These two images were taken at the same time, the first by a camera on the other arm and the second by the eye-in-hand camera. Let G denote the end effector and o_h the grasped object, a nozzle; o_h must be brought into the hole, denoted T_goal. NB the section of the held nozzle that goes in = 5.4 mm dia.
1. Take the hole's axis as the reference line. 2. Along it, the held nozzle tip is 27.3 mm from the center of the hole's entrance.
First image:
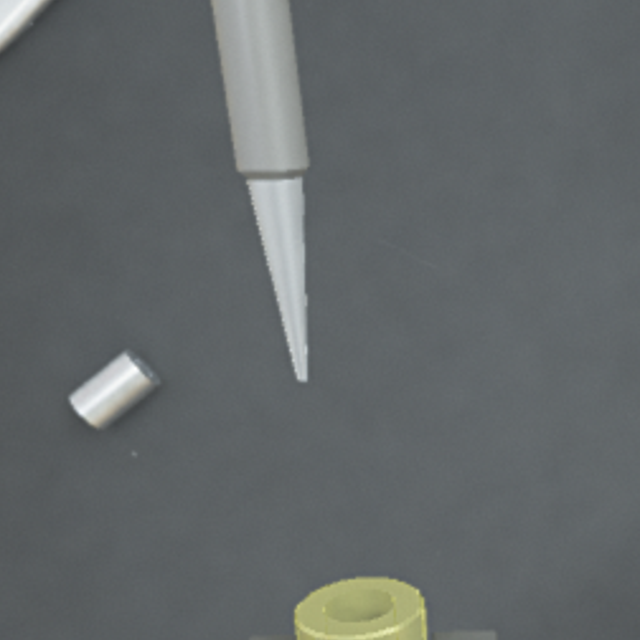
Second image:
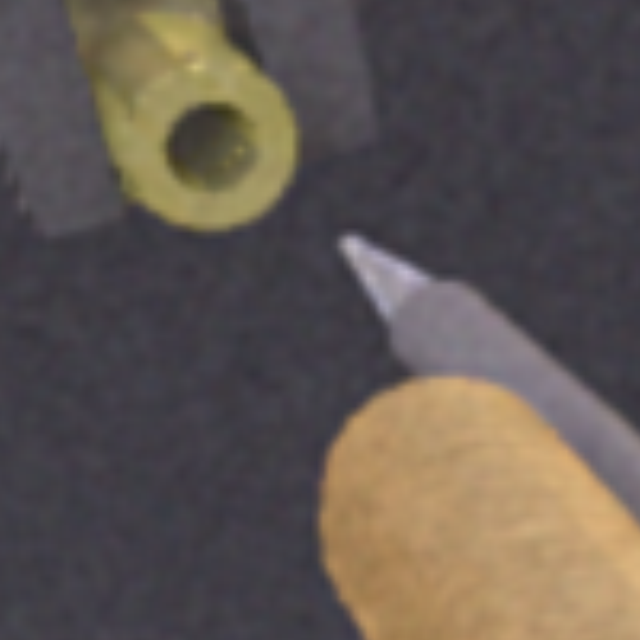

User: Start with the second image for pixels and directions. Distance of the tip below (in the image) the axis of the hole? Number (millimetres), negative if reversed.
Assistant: 1

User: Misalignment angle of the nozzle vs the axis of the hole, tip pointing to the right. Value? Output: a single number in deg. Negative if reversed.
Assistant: 0

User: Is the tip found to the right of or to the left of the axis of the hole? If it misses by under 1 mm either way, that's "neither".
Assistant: right

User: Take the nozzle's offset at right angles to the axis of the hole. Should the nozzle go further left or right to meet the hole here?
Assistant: left
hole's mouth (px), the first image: (359, 605)
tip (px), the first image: (302, 379)
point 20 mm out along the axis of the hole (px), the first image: (343, 446)
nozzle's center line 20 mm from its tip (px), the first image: (276, 190)
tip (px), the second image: (349, 243)
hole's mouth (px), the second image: (211, 147)
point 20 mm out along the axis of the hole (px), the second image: (267, 210)
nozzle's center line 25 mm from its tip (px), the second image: (454, 342)
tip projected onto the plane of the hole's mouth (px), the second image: (263, 153)
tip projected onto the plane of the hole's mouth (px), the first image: (328, 598)

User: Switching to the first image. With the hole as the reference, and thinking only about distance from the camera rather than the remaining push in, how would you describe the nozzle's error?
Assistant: Further from the camera than the target
